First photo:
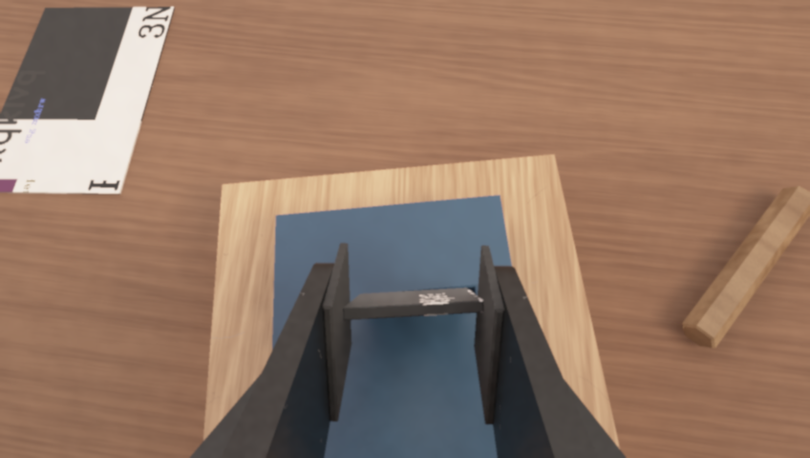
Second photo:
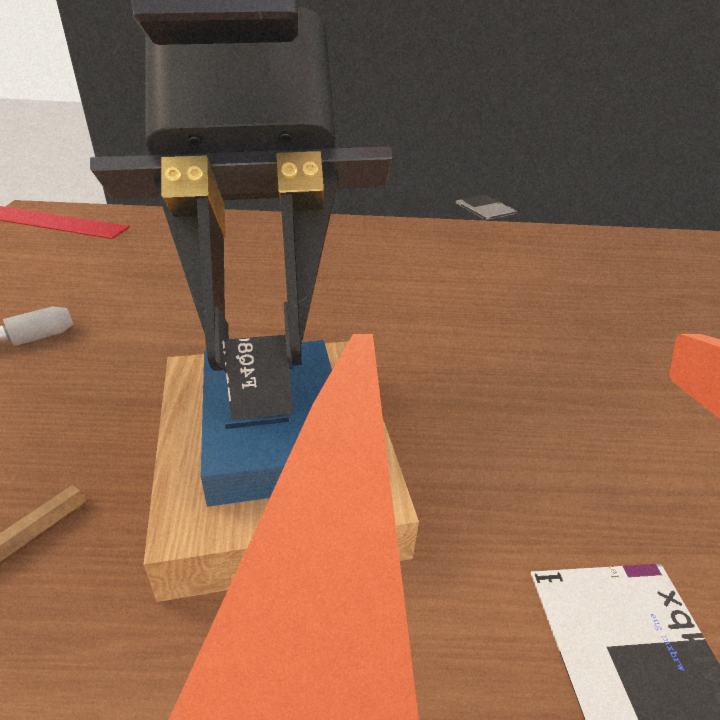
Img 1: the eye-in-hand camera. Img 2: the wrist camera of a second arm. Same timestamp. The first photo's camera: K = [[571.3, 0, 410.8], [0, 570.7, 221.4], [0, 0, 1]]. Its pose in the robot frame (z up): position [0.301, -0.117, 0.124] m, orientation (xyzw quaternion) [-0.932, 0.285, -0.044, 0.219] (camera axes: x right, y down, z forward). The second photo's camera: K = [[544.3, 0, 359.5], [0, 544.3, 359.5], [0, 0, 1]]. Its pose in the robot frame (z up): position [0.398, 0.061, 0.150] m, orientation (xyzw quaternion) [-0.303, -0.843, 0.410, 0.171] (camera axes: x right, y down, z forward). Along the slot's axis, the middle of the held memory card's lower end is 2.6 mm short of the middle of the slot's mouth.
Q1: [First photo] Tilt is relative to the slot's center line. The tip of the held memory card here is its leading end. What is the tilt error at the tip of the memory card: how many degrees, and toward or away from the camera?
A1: 23° away from the camera
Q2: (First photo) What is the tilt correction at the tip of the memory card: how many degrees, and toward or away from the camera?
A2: 23° toward the camera
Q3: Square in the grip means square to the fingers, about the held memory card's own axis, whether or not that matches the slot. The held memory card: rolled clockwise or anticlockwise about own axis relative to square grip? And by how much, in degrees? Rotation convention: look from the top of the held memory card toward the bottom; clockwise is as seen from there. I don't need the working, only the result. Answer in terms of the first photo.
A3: 4° anticlockwise
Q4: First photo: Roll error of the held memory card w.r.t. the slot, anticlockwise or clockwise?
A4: Clockwise
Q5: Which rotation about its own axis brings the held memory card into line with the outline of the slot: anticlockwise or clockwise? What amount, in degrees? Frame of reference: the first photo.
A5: 2° anticlockwise
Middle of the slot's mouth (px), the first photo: (422, 296)
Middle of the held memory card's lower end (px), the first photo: (413, 295)
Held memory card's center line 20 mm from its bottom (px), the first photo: (413, 303)
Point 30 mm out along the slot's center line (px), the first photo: (418, 245)
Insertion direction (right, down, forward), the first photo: [0.04, 0.43, 0.90]
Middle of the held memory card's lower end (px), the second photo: (262, 416)
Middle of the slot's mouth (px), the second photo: (257, 422)
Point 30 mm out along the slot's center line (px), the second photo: (251, 362)
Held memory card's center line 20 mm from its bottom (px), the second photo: (257, 367)
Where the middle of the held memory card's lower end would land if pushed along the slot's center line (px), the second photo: (262, 421)
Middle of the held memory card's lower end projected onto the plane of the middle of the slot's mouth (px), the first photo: (414, 298)
